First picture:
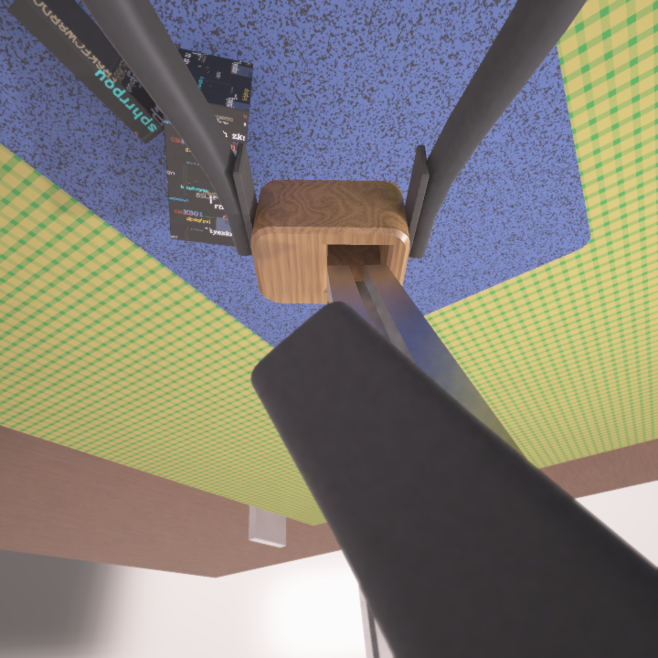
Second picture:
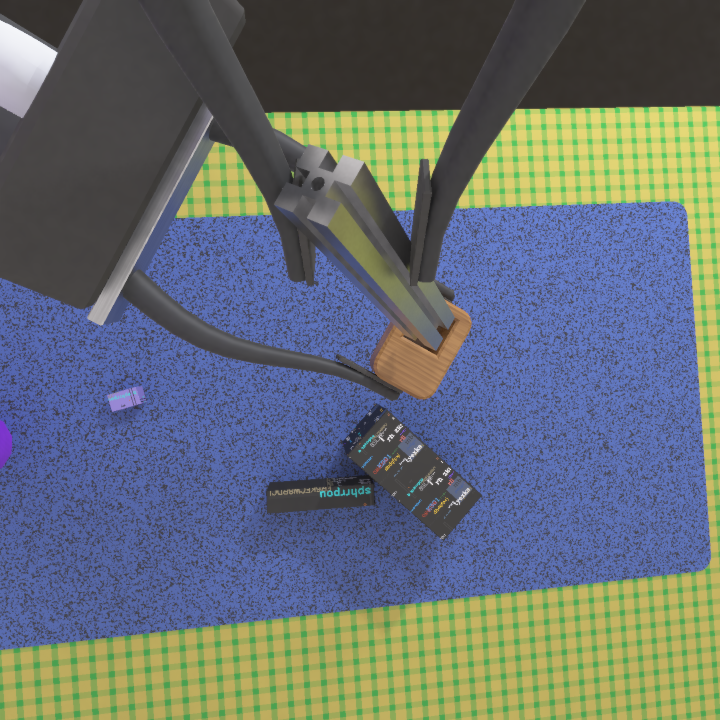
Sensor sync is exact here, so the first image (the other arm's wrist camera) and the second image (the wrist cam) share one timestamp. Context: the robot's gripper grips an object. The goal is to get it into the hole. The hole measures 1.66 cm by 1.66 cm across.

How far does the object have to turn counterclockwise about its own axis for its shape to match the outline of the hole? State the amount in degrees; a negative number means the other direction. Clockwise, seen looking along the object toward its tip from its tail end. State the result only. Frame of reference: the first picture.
0
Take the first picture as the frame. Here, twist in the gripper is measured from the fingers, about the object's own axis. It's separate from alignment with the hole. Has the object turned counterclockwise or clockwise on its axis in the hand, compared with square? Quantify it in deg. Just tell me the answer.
31 degrees clockwise
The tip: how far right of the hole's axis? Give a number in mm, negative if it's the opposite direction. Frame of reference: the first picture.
-0.2
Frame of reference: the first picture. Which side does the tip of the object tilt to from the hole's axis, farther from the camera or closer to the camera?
Farther
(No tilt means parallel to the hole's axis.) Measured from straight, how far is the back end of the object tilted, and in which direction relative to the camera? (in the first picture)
30°, toward the camera
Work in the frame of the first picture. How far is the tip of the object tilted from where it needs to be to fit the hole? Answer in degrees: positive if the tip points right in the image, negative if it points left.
-5°
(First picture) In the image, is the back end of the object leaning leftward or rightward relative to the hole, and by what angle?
Rightward, 5°
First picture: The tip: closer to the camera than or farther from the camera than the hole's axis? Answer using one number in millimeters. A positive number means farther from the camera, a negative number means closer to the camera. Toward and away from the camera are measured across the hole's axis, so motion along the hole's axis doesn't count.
-3.0
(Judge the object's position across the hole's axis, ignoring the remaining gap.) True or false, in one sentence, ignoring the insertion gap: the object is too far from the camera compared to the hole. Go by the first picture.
False, it is not too far from the camera.
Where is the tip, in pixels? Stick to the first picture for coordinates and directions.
(356, 293)
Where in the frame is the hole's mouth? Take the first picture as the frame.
(356, 270)
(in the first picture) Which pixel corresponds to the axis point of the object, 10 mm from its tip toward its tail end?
(360, 306)
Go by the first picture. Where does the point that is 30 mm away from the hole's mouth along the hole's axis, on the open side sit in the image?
(358, 360)
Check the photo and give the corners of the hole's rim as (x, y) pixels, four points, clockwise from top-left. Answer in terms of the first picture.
(326, 247), (389, 248), (382, 290), (326, 290)
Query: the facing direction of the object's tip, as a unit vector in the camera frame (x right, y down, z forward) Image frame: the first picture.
[-0.04, -0.37, 0.93]
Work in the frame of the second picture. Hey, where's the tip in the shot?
(429, 326)
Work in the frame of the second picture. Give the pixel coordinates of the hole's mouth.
(429, 328)
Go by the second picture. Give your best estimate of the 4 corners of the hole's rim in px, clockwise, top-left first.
(422, 301), (456, 321), (437, 355), (403, 336)
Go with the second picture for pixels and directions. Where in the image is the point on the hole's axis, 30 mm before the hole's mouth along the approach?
(447, 329)
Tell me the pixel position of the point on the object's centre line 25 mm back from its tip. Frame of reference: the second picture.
(412, 305)
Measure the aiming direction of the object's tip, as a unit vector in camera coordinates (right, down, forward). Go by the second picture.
[0.36, 0.23, 0.90]
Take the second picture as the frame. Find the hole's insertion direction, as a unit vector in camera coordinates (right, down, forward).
[-0.06, -0.07, 1.00]
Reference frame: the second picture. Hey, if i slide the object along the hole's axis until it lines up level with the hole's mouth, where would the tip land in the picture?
(423, 326)
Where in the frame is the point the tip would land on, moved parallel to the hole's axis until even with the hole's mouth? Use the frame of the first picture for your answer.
(355, 262)
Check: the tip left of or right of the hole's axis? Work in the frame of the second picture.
Left
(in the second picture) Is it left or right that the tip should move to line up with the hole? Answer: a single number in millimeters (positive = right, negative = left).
2.8
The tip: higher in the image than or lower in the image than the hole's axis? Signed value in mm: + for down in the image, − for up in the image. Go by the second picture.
-1.1
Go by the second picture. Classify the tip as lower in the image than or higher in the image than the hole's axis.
Higher
